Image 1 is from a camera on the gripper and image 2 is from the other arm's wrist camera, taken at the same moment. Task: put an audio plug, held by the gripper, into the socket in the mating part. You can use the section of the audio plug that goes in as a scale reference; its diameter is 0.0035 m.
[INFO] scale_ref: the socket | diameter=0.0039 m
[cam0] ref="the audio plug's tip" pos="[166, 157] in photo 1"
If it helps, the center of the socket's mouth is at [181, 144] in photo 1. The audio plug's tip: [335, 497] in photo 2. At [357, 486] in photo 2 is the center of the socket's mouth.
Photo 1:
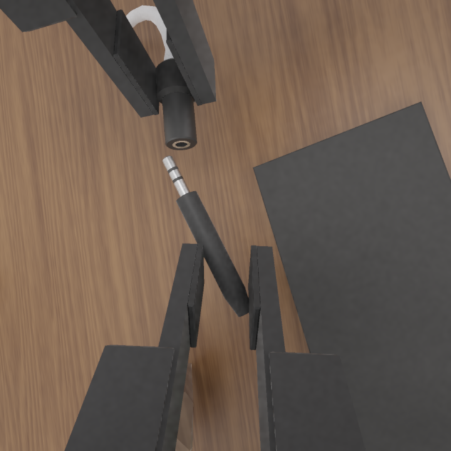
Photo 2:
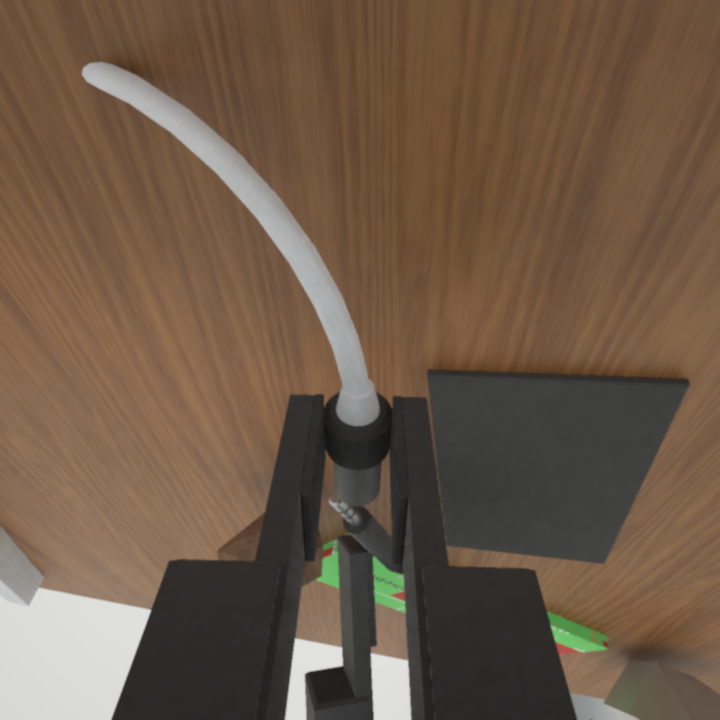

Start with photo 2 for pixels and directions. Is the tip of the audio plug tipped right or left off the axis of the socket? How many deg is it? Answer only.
left, 20.5°
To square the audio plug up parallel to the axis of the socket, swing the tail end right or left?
left
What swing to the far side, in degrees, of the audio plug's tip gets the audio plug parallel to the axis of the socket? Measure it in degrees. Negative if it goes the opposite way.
7.3
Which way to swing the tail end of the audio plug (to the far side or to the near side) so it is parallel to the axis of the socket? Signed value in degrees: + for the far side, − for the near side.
-7.3
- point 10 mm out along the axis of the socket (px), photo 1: [183, 174]
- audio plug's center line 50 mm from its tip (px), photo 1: [238, 300]
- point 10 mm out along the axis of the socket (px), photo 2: [357, 510]
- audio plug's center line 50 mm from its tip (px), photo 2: [398, 562]
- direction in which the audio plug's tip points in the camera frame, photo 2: [-0.34, -0.57, -0.75]
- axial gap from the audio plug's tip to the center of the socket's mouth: 3.7 mm
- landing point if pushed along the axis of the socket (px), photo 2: [334, 488]
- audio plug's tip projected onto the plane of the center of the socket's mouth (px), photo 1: [165, 146]
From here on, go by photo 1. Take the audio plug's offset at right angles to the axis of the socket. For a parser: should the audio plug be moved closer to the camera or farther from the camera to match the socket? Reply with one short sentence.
It should be moved closer to the camera.
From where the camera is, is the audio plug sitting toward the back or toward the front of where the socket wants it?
back
